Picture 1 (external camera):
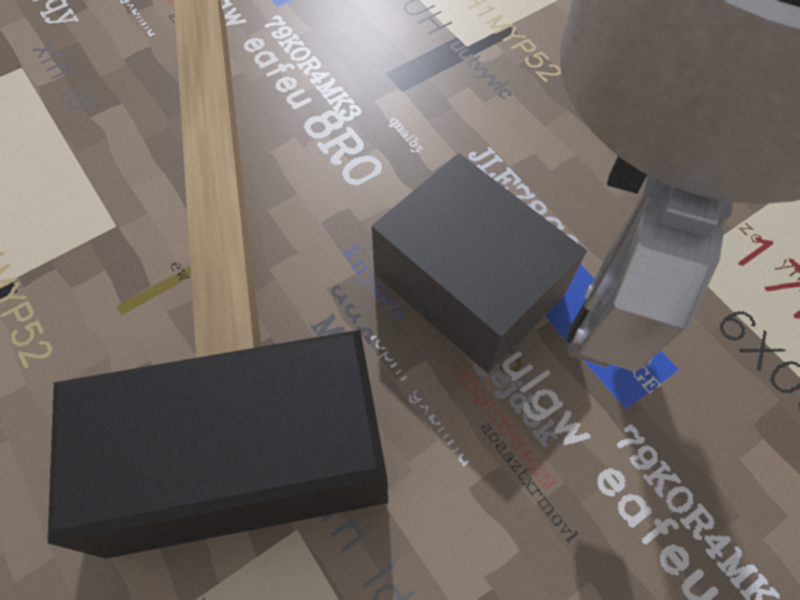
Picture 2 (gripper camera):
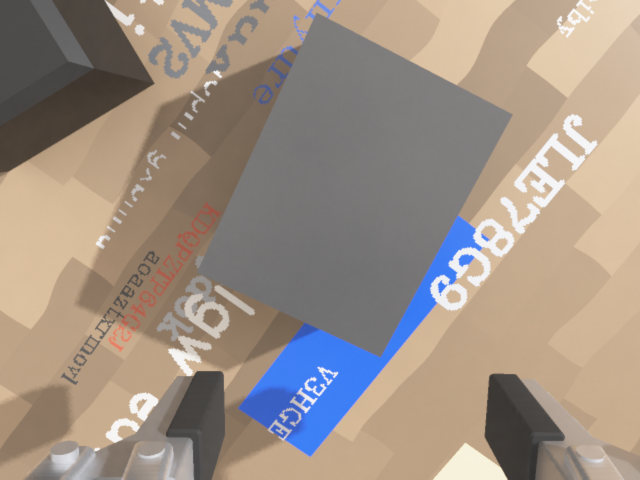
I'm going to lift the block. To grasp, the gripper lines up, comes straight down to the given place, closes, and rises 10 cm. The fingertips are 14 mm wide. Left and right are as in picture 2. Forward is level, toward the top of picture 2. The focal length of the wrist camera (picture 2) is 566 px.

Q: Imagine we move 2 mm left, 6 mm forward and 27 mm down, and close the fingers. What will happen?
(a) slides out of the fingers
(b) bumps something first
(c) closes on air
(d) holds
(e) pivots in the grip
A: a
